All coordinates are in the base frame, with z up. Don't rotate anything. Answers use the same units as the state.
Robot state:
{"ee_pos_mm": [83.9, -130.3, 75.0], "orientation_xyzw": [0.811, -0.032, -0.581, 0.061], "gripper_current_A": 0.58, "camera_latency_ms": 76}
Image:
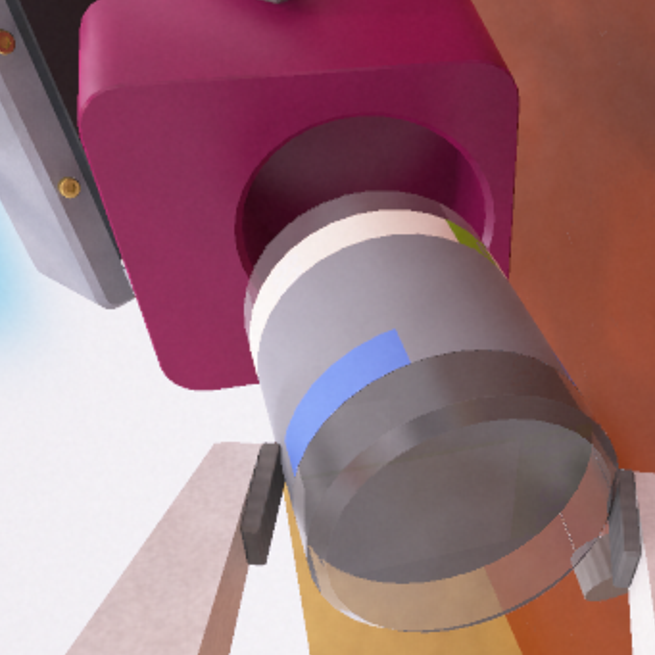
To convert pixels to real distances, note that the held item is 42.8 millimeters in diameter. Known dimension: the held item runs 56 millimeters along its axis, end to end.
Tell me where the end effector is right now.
[83.9, -130.3, 75.0]
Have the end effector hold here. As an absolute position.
[83.9, -130.3, 75.0]
